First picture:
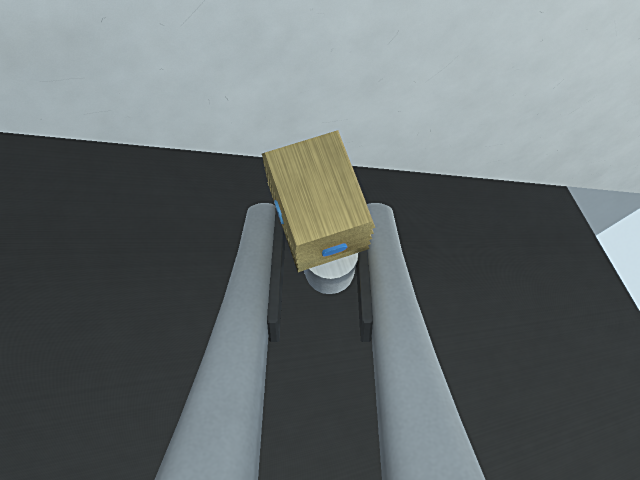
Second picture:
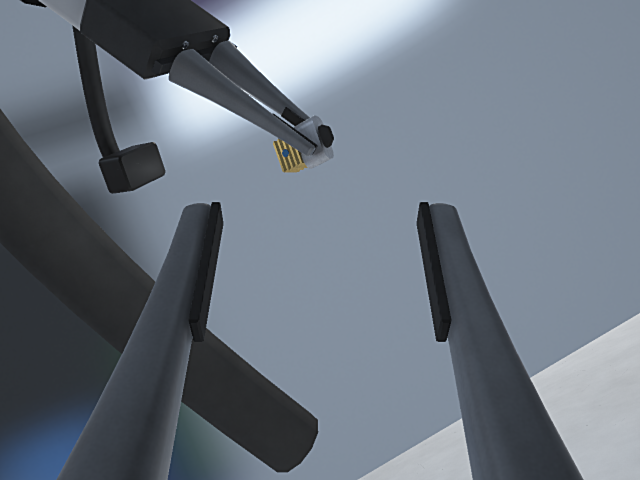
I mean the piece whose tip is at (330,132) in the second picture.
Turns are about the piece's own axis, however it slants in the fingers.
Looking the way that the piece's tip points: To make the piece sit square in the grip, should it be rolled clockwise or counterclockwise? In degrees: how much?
18.6 degrees clockwise
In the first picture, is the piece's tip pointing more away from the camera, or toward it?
Away
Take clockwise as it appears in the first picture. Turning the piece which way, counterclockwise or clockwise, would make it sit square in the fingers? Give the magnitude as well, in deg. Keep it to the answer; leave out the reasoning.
18.6 degrees clockwise
